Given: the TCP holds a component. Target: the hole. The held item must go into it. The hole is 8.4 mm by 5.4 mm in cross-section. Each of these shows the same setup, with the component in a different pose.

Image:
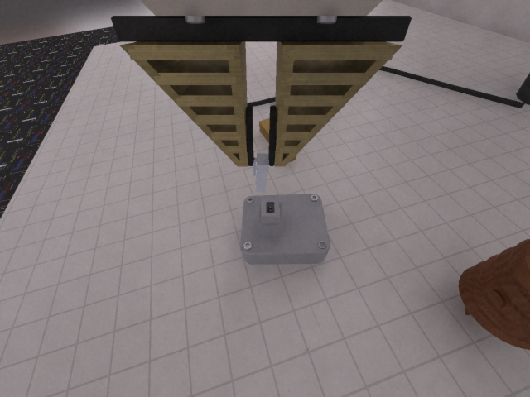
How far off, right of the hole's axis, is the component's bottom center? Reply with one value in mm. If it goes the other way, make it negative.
-5
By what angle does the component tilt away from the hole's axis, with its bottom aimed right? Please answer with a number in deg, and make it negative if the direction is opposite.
-9
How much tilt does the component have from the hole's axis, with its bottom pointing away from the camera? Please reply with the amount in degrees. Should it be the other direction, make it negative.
-10

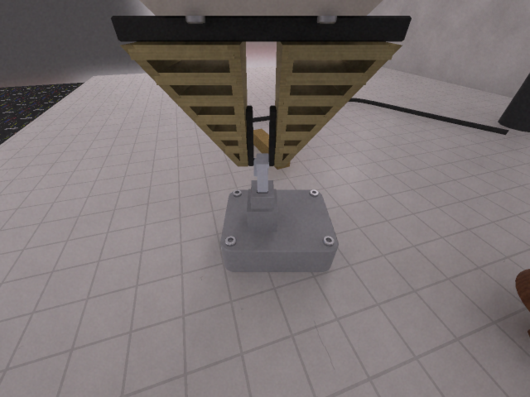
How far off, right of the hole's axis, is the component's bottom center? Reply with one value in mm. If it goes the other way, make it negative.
0
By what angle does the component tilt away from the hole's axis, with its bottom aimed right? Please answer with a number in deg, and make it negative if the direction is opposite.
0
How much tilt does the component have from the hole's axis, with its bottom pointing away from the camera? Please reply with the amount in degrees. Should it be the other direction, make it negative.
0

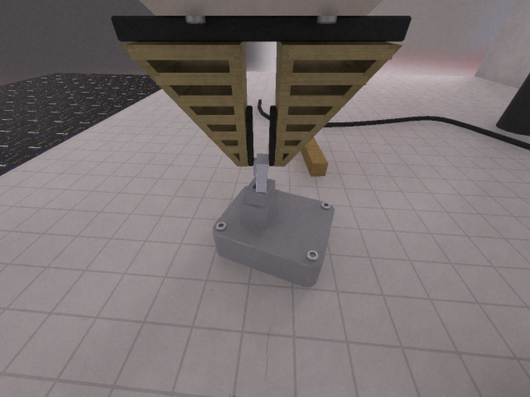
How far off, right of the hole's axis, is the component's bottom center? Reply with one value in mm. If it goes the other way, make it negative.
0
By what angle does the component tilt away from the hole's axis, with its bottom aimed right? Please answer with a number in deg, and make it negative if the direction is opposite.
-3
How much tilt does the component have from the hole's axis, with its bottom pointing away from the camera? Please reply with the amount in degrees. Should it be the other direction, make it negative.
0

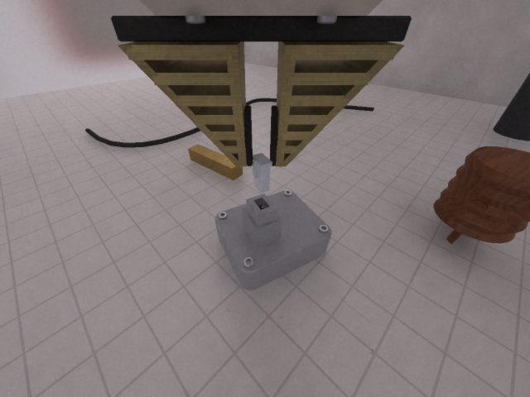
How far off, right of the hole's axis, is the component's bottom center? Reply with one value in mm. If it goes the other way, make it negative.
0
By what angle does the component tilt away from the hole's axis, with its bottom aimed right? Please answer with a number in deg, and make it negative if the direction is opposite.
0
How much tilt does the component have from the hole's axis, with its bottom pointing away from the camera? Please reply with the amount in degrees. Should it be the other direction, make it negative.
0

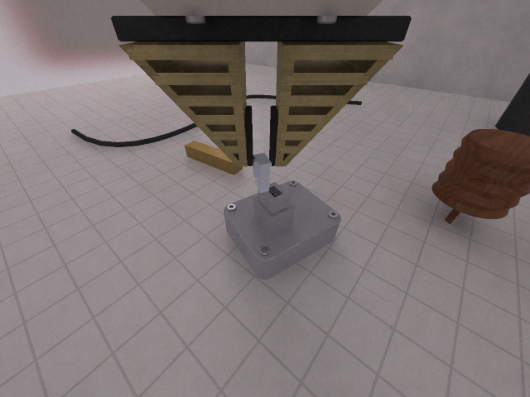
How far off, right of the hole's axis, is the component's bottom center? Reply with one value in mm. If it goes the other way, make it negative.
-6
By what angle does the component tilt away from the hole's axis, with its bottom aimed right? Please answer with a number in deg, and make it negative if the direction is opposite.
0
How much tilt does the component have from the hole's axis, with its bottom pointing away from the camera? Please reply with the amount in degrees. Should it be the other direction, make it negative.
0

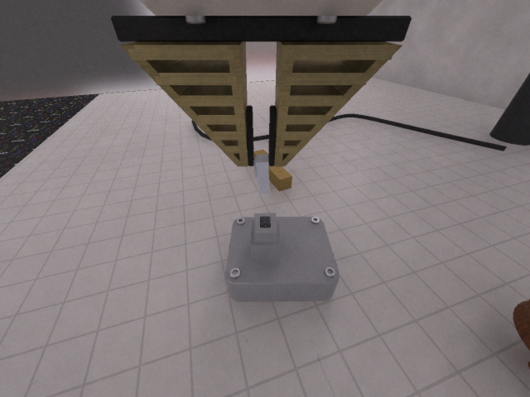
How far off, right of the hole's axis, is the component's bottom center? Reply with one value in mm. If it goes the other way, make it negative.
0
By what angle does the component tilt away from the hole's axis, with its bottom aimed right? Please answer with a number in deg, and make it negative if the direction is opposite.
+3
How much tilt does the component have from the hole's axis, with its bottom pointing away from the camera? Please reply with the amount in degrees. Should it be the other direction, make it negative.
-6

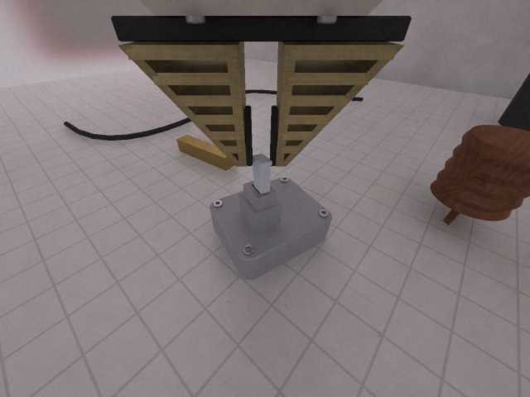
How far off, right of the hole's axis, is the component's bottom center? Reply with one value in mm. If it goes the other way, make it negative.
+1
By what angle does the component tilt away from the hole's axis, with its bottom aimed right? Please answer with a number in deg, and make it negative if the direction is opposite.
+1
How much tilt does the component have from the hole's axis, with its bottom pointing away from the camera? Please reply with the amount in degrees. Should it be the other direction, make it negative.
-6
